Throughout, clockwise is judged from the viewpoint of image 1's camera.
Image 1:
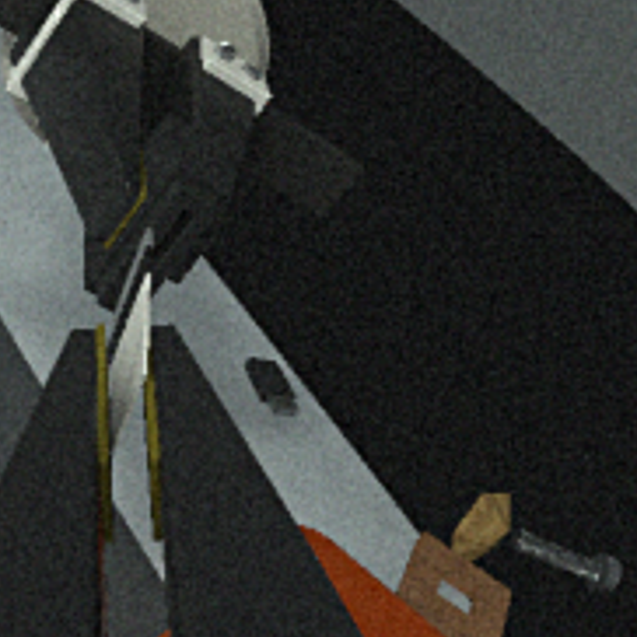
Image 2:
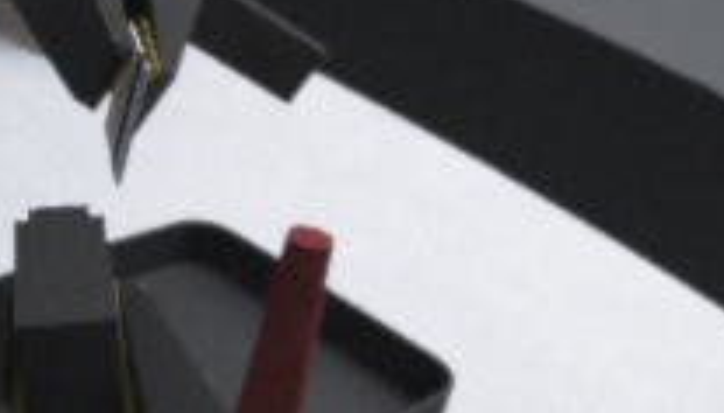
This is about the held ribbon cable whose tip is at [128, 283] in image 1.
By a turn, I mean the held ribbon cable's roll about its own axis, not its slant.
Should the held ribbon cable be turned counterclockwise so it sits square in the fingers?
Yes

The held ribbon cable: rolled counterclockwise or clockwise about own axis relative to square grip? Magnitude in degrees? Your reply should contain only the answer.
Clockwise, 19°
